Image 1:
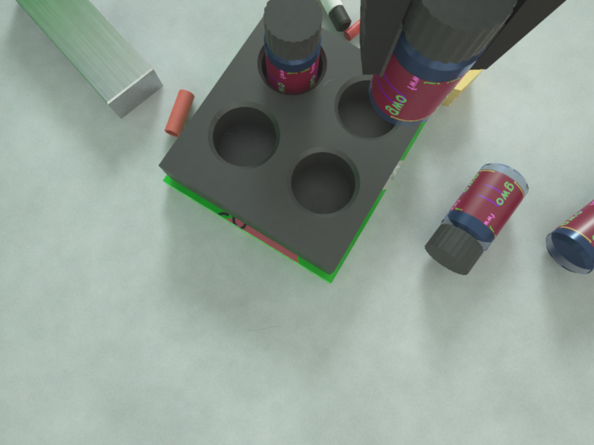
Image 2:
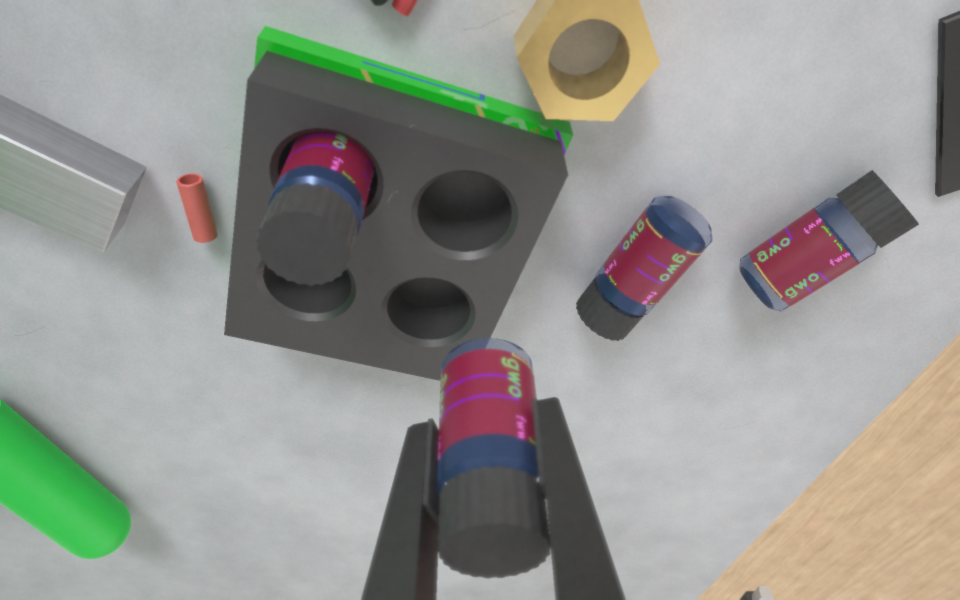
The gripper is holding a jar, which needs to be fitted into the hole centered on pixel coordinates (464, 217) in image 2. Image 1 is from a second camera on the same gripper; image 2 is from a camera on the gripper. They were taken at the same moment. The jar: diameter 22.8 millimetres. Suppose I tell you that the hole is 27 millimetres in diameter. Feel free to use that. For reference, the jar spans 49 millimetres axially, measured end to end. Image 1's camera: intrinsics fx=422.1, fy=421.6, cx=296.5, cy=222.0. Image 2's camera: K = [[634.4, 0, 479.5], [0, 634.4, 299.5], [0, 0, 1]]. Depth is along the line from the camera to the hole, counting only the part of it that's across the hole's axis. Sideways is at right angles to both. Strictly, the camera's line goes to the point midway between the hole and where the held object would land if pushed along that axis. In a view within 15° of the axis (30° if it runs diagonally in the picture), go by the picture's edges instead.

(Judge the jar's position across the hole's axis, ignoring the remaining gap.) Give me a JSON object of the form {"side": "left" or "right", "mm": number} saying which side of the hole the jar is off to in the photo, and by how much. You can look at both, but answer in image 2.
{"side": "right", "mm": 5.8}
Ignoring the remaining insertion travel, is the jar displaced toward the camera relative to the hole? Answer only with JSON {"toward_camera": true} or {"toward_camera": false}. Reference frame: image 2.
{"toward_camera": false}
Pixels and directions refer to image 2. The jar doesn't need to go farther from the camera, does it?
No, it doesn't.
